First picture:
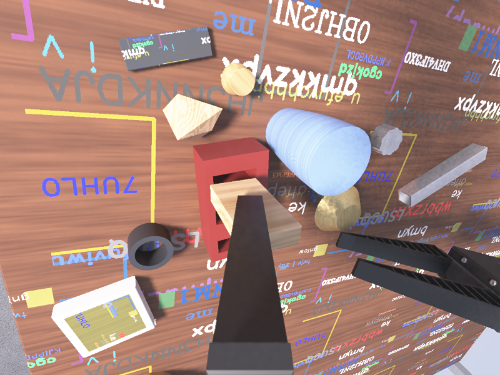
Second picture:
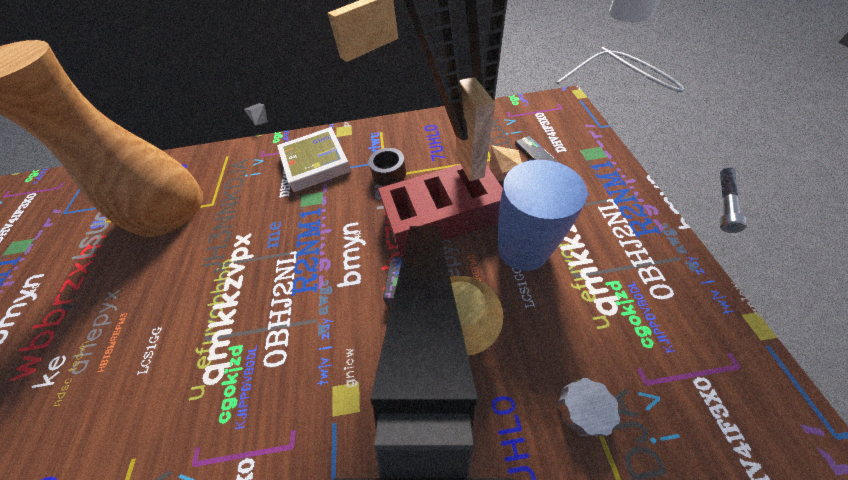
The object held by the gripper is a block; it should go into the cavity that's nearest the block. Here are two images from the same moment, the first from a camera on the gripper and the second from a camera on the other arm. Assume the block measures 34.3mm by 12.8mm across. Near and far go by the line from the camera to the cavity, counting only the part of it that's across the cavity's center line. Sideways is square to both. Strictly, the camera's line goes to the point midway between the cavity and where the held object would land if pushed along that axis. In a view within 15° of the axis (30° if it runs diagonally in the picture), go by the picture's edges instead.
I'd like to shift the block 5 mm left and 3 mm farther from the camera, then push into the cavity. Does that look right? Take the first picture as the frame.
No. That move goes the wrong way. Turn the block 3° counterclockwise, as seen from its back end. Shift the block 5 mm right and 3 mm farther from the camera. Then push it straight in.
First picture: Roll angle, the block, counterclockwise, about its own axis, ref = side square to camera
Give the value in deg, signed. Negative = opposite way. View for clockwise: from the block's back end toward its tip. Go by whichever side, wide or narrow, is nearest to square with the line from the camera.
-33
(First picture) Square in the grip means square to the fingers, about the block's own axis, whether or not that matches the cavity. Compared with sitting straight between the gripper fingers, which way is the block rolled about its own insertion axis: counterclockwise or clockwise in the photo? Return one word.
clockwise
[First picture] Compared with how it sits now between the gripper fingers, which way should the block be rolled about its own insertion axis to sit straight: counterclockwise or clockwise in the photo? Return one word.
counterclockwise
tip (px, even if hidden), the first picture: [233, 189]
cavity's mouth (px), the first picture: [235, 180]
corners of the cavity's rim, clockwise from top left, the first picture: [212, 176], [256, 168], [256, 183], [214, 192]
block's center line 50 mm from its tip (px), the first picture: [261, 226]
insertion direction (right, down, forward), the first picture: [-0.39, -0.46, 0.80]
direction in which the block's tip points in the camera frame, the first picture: [-0.38, -0.43, 0.82]
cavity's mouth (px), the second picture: [471, 181]
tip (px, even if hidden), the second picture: [469, 166]
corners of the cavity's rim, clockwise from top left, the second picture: [456, 170], [470, 166], [488, 193], [472, 198]
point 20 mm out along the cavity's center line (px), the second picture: [473, 164]
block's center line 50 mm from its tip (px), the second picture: [474, 112]
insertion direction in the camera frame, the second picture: [0.07, 0.56, 0.83]
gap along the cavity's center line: 12 mm
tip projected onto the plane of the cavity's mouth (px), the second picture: [468, 176]
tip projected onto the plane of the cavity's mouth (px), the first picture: [227, 181]
